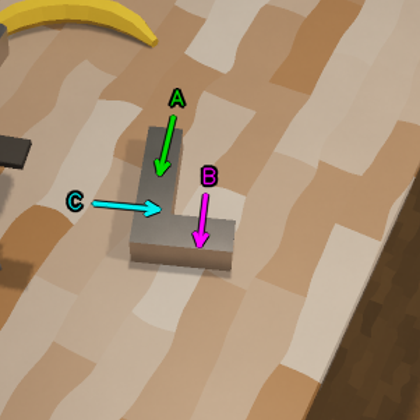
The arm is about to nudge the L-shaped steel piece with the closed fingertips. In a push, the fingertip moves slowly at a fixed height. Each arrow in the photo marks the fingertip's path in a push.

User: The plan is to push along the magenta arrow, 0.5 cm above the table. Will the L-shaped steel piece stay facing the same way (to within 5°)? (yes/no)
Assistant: no
